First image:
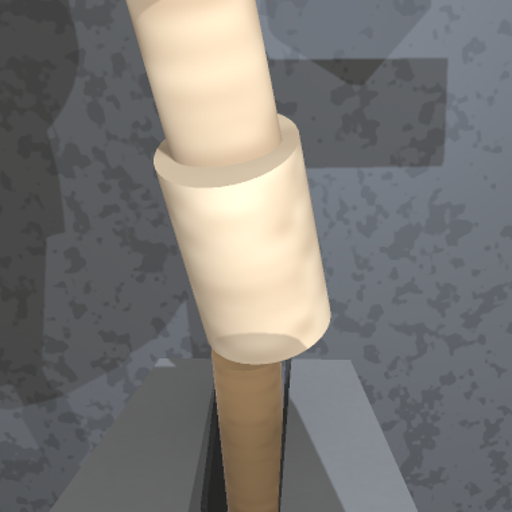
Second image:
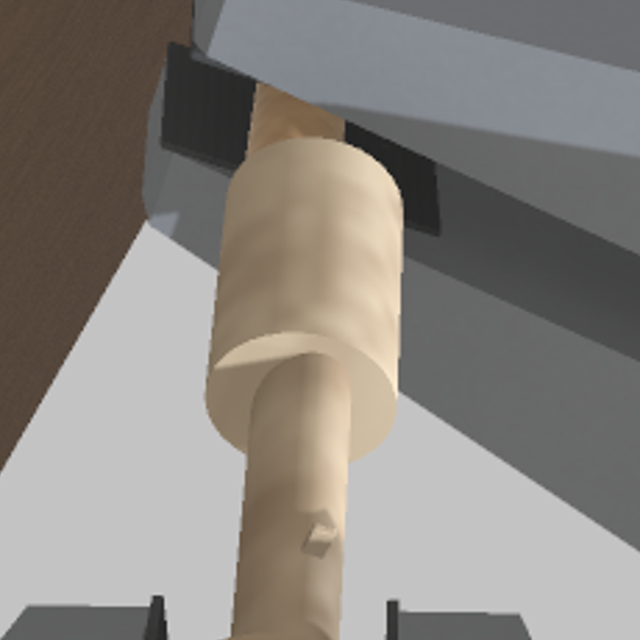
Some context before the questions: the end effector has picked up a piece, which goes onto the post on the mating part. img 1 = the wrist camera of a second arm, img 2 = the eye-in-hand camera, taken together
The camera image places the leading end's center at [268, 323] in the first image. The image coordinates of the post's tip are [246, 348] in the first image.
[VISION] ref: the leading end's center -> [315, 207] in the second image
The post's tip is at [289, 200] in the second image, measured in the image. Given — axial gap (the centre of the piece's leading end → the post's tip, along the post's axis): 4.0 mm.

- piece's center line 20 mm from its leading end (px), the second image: [300, 419]
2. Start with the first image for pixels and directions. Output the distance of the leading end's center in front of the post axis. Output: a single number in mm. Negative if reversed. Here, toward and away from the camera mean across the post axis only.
+1.5
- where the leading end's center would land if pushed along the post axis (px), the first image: [270, 356]
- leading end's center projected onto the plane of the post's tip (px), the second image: [318, 176]
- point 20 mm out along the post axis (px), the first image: [232, 162]
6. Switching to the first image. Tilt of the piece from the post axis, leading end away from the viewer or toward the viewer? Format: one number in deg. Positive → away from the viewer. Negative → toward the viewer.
+2
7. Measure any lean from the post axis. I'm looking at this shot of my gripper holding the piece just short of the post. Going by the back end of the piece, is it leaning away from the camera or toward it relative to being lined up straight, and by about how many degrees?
Toward the camera, 2°
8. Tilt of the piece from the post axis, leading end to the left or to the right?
right
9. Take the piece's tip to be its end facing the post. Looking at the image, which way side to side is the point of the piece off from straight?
Right
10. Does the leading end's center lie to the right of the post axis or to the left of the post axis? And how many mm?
2.4 mm right
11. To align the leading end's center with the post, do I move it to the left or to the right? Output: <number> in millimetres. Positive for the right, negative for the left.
-2.4
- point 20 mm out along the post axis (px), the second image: [270, 367]
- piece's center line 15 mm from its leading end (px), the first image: [235, 186]
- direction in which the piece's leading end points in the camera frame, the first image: [0.14, 0.67, 0.73]
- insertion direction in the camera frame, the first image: [0.00, 0.72, 0.70]
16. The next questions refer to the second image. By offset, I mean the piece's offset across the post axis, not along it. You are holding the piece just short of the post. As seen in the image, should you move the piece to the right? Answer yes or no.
No
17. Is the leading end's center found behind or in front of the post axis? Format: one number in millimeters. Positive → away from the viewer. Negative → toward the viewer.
-2.1
